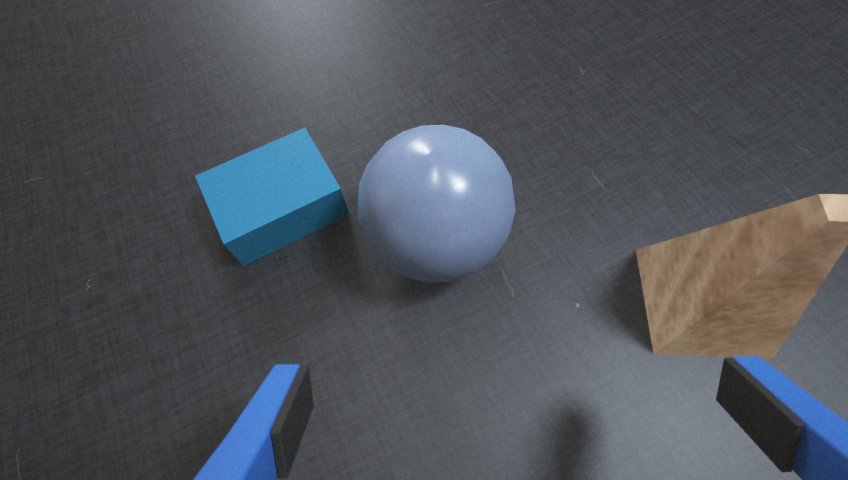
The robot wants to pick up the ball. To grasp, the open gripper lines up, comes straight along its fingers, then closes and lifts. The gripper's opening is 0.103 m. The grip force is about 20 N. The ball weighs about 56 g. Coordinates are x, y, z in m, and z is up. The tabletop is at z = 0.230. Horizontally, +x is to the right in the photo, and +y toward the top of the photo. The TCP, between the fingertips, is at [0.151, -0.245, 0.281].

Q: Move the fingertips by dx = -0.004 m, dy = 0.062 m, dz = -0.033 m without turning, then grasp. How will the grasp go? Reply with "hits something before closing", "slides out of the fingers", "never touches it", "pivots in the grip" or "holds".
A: holds

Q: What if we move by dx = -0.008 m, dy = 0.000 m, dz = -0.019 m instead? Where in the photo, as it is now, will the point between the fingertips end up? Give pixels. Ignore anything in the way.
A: [477, 394]

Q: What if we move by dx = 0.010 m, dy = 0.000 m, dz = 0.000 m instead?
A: [551, 381]
